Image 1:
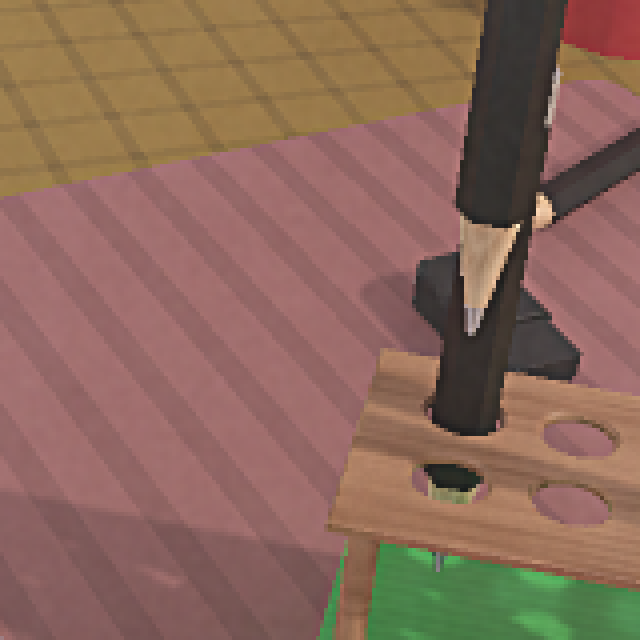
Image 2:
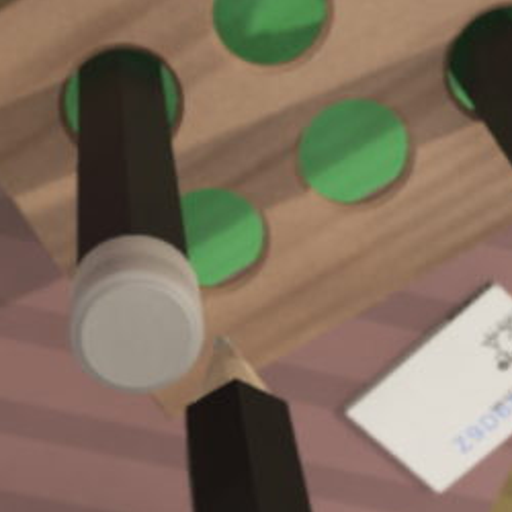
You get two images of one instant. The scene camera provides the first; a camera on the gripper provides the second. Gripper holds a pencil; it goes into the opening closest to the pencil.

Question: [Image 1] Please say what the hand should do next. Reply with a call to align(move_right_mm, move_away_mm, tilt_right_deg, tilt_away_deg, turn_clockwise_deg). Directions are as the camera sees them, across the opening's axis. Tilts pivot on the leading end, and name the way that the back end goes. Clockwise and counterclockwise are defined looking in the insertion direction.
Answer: align(0.8, 0.2, 0, 0, 0)
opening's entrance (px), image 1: (450, 476)
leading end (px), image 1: (470, 332)
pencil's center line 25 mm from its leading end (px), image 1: (496, 182)
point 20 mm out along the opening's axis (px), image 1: (469, 368)
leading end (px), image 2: (221, 339)
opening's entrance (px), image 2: (210, 241)
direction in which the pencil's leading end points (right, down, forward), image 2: [-0.03, -0.49, 0.87]
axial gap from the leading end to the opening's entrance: 26 mm
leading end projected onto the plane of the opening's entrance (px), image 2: (206, 246)
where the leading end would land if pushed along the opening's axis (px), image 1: (445, 476)
